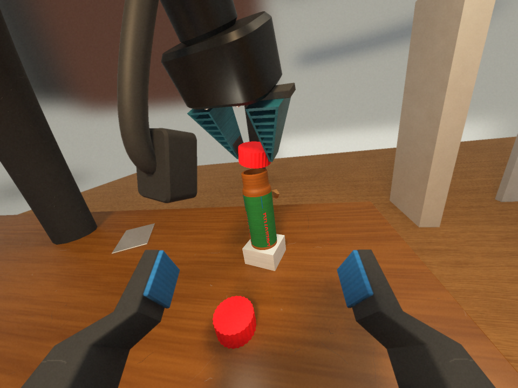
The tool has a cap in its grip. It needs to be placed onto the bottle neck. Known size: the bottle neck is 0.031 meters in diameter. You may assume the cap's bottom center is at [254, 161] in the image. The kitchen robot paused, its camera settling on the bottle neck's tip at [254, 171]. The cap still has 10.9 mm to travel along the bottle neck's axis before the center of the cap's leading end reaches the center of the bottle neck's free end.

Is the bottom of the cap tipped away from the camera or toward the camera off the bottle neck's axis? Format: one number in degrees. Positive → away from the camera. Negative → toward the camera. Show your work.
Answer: If it were straight, the cap would be seen about 79° from end-on
It's seen about 66° from end-on
Its upper end leans 79 - 66 = 13° toward the camera, so its bottom points away from the camera
Answer: 13
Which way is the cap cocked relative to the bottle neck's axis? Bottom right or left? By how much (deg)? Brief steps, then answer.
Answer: Bottom at [254, 161]
10 mm back along its center line: [254, 153]
If it were straight, that would be at [253, 152]
The difference has a component of 1.2 px right
At about 0.87 px/mm, that's 1.2 / 0.87 = 1.4 mm
Its upper end leans asin(1.4 / 10) = 8° that way, so its bottom points left
Answer: Left, 8 degrees
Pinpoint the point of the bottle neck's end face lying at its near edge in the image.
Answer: [254, 174]
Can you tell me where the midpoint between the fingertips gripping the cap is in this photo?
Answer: [256, 155]
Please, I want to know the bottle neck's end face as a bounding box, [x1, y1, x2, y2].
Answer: [241, 168, 266, 175]
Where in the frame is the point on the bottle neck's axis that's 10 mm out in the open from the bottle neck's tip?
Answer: [253, 163]
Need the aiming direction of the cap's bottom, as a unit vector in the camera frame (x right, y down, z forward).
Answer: [-0.02, 0.83, 0.56]
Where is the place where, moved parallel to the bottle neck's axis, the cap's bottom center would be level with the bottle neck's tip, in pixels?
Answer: [256, 170]
